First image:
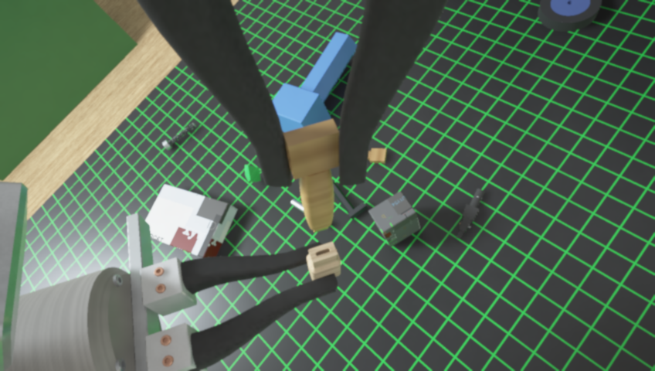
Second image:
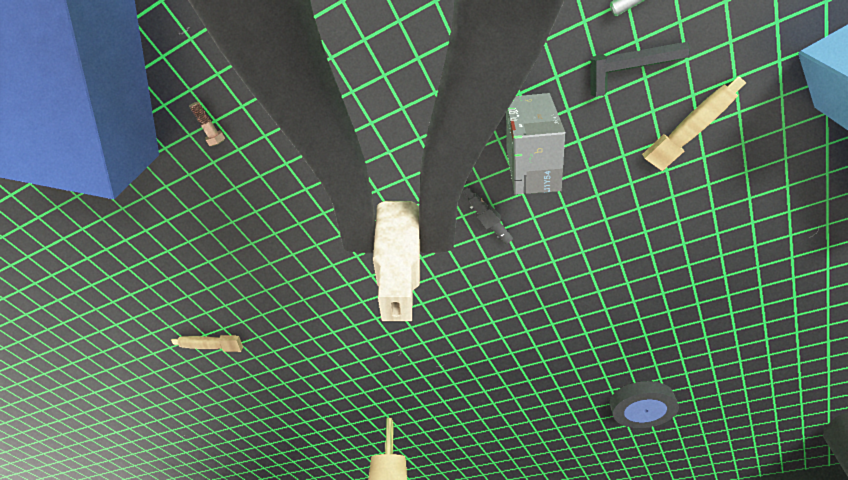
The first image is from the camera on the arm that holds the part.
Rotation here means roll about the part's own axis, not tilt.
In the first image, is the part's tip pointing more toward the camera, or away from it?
away

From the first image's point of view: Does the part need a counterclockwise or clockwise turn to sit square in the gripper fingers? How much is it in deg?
19° clockwise
